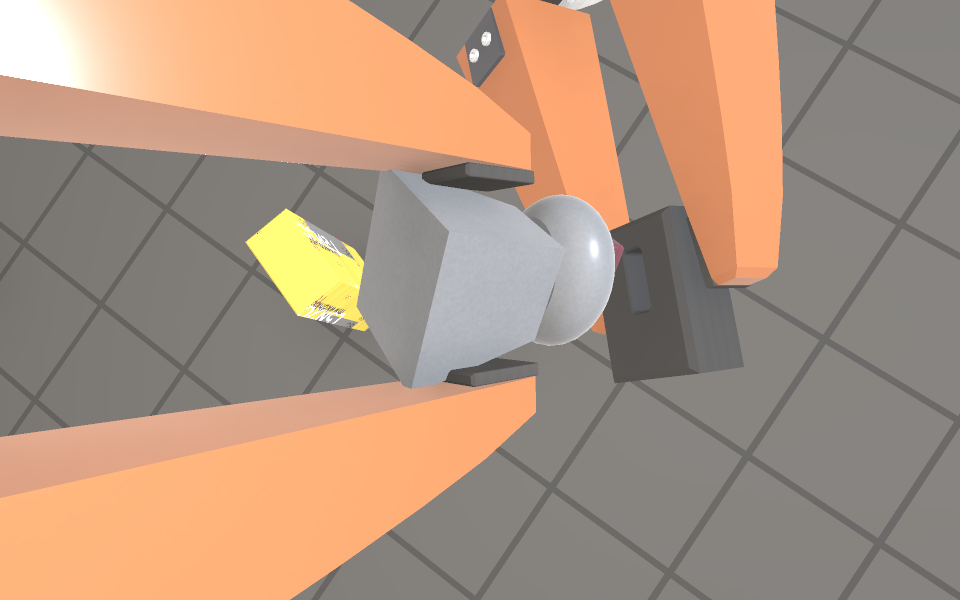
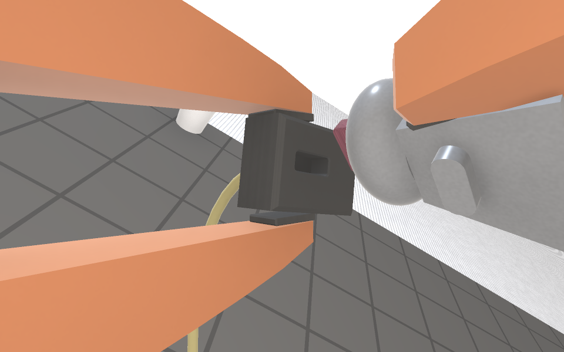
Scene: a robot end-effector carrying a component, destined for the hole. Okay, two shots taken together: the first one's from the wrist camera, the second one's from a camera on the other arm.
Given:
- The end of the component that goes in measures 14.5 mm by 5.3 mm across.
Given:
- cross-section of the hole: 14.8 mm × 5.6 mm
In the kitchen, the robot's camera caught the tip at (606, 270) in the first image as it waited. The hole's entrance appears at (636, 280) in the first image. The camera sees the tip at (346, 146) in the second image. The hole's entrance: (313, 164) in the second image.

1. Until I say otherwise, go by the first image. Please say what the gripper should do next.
Turn the component 43 degrees anticlockwise, as seen from its back end. Move the component 2.5 mm toward the bottom of the picture and 4.0 mm further from the camera. Then guide it straight in.

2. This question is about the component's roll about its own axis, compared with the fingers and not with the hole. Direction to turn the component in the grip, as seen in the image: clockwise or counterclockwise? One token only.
counterclockwise

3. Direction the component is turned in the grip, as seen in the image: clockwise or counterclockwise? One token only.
clockwise

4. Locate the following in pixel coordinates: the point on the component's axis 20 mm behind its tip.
(531, 272)

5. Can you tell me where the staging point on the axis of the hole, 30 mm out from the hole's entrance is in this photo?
(531, 284)

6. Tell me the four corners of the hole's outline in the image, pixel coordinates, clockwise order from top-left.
(622, 252), (639, 246), (650, 309), (633, 313)

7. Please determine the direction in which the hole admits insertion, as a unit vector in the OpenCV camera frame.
[0.86, -0.04, 0.51]

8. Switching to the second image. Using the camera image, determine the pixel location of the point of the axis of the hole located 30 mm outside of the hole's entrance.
(409, 162)

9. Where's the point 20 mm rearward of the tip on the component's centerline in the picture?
(418, 142)

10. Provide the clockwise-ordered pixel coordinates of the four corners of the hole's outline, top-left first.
(297, 150), (329, 158), (328, 176), (295, 170)

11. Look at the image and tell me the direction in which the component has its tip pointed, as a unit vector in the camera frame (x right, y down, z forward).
[-0.70, -0.01, 0.72]

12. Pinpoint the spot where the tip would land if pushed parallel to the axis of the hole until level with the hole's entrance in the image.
(311, 148)

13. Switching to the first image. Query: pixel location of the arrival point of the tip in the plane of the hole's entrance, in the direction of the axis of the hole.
(648, 269)
